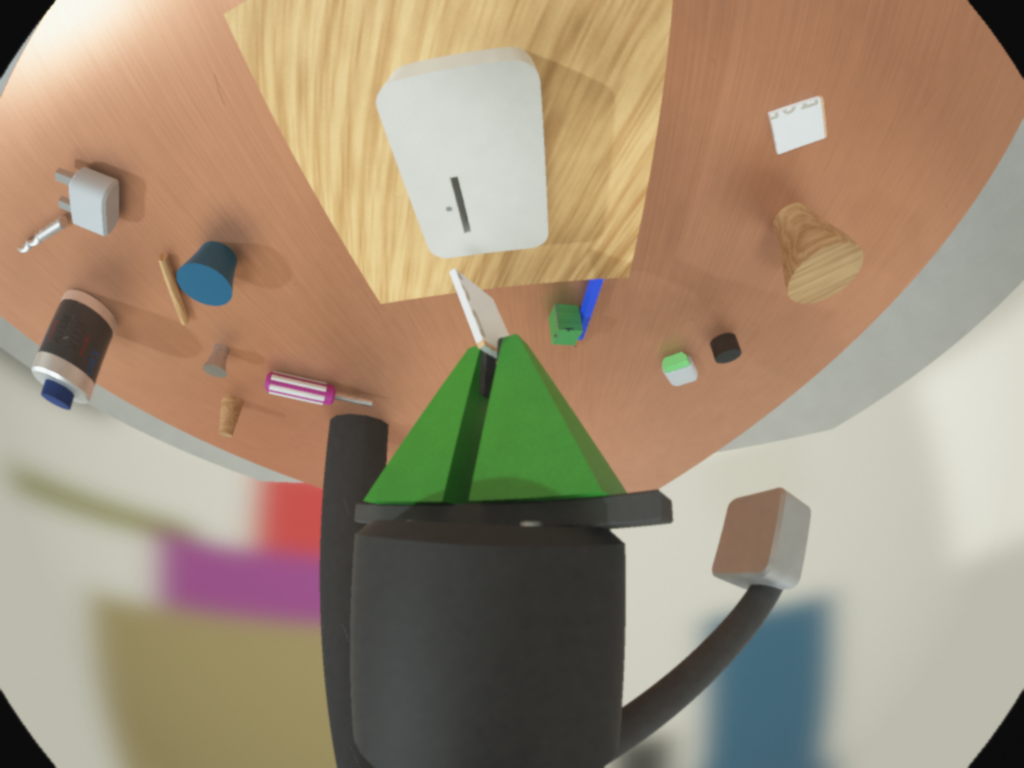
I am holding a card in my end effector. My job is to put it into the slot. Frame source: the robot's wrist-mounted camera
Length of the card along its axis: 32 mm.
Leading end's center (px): (472, 285)
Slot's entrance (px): (461, 206)
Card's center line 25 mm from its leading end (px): (495, 341)
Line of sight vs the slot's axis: 37.0°
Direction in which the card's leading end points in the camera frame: [-0.35, -0.83, 0.43]
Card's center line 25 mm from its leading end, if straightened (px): (472, 346)
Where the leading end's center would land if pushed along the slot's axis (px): (472, 251)
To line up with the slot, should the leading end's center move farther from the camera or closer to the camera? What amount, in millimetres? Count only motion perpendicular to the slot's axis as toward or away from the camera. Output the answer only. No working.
Closer, 21 mm
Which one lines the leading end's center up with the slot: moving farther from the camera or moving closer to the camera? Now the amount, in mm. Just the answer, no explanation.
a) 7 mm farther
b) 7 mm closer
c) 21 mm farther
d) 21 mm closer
d
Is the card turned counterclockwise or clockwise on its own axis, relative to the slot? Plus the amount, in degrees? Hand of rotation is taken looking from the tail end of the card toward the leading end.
Counterclockwise, 24.5°
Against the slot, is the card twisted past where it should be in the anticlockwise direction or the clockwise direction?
anticlockwise
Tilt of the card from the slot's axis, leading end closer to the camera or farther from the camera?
Farther
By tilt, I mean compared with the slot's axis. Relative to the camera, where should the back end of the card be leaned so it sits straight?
Away from the camera
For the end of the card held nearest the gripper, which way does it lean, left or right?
right
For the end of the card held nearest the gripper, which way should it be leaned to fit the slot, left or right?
left
